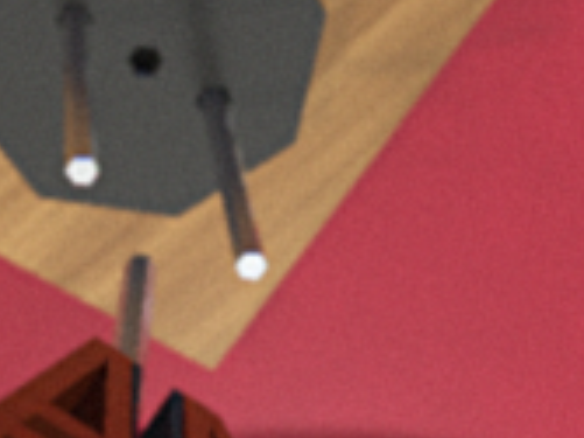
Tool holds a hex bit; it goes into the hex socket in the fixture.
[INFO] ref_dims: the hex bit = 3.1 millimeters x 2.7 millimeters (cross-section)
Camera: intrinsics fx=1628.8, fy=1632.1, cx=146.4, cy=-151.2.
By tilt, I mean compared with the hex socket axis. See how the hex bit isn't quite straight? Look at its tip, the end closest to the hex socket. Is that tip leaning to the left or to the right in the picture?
Right

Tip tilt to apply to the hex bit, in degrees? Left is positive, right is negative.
+5°

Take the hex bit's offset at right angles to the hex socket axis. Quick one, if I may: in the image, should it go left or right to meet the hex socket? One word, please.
right

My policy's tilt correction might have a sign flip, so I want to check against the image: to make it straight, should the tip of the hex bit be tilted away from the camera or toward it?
The tip should be tilted toward the camera.

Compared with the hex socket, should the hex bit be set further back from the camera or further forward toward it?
Further forward

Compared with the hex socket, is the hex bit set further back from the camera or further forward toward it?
Further back
